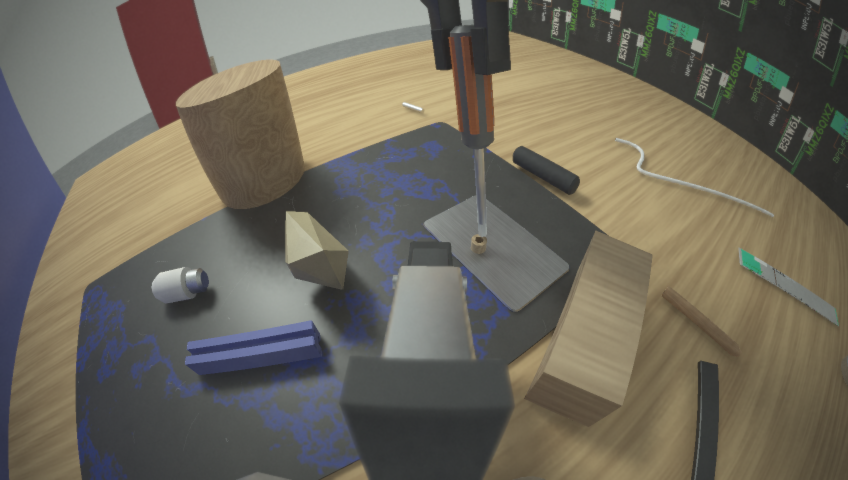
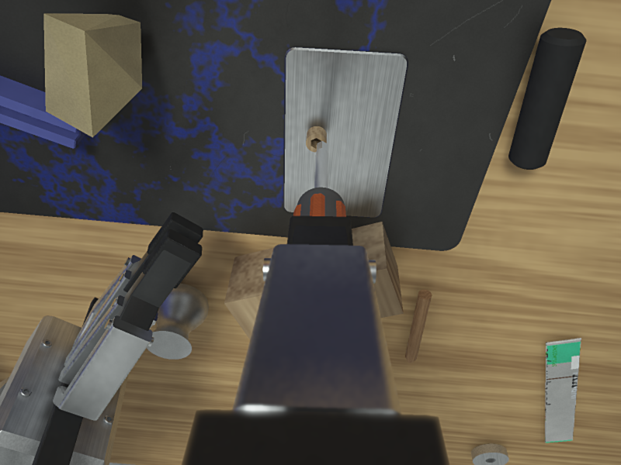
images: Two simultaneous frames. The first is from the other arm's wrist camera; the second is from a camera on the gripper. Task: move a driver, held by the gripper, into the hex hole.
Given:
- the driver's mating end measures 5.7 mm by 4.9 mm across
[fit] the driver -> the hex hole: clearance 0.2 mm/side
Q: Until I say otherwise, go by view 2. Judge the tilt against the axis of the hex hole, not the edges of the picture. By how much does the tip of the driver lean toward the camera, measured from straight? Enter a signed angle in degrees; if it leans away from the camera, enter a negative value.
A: -10°
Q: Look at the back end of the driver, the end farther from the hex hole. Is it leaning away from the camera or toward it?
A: Toward it
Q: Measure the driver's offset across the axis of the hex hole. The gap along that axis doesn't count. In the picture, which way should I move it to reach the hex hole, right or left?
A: left
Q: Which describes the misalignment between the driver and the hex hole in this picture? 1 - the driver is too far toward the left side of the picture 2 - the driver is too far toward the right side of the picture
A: 2
